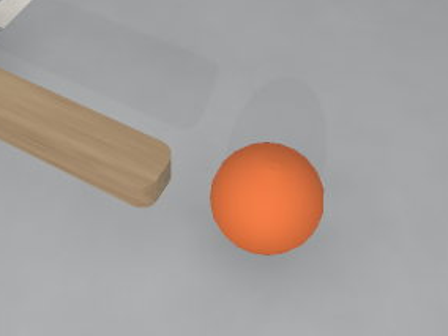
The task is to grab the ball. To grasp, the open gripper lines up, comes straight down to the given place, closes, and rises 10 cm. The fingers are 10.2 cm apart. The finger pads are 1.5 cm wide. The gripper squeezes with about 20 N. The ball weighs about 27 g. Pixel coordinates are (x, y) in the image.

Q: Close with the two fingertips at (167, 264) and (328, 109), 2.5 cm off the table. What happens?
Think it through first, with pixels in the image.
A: Way in: clear.
The fingers overlap it by 1.9 cm from their tips.
Width at the pads: 4.2 cm
Once gripped, the pads press on it about 10° from head-on.
Weight: about 27 g
Center of mass: (266, 198), 0.8 cm horizontally from the middle of where it's gripped
The pads can hold that.
Answer: It's held firmly, and lifts cleanly.
